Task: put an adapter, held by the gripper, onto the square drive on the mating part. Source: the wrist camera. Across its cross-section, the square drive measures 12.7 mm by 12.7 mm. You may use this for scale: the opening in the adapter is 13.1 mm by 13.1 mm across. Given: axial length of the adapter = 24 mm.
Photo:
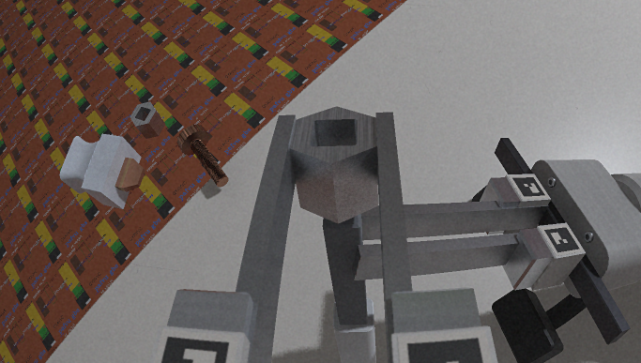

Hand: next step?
It's lined up and straight, so push it straight on.
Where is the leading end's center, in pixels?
(339, 192)
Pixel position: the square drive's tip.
(341, 212)
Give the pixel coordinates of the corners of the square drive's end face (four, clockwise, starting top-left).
(326, 201), (357, 200), (357, 223), (325, 224)
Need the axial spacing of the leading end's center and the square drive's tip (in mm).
9.5 mm
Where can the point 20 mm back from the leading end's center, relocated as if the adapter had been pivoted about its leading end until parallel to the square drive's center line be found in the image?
(335, 142)
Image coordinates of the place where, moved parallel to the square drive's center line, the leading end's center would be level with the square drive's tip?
(341, 212)
